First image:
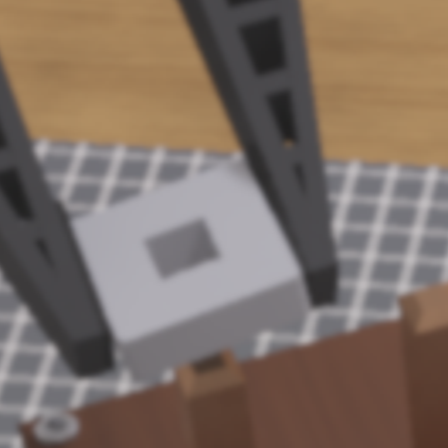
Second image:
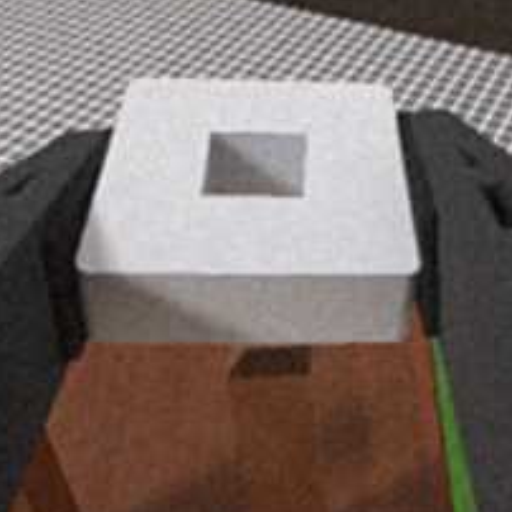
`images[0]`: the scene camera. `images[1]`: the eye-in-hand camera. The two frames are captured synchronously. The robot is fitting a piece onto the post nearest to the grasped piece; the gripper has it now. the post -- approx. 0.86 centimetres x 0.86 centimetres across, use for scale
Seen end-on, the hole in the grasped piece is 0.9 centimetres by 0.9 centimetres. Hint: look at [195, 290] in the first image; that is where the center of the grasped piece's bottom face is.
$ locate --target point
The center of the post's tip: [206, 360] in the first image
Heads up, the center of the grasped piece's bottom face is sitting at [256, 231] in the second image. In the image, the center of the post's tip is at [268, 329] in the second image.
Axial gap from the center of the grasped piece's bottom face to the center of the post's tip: 14.0 mm
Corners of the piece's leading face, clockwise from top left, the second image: [137, 143], [382, 147], [410, 345], [85, 345]
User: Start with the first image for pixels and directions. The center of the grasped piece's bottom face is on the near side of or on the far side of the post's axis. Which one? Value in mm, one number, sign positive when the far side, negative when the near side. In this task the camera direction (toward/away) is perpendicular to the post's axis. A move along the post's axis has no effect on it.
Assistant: -0.1
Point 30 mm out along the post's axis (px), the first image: [182, 205]
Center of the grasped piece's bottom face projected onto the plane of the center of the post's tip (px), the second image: [269, 328]
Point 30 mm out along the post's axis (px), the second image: [237, 92]
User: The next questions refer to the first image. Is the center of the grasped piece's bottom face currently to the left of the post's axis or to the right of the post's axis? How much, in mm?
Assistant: Left, 0.1 mm
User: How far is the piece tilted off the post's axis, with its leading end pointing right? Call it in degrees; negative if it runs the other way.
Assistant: 6
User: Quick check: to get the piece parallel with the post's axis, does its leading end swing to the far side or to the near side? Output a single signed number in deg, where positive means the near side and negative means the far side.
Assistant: 1
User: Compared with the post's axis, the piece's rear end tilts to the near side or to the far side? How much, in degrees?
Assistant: Near side, 1 deg
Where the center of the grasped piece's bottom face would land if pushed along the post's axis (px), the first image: [206, 361]
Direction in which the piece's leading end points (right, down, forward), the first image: [0.12, 0.68, 0.72]
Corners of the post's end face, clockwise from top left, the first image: [186, 354], [217, 345], [227, 366], [195, 376]
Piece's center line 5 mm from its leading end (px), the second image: [256, 191]
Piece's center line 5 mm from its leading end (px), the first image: [187, 265]
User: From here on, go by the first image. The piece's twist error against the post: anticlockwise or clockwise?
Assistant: The twist error is anticlockwise.
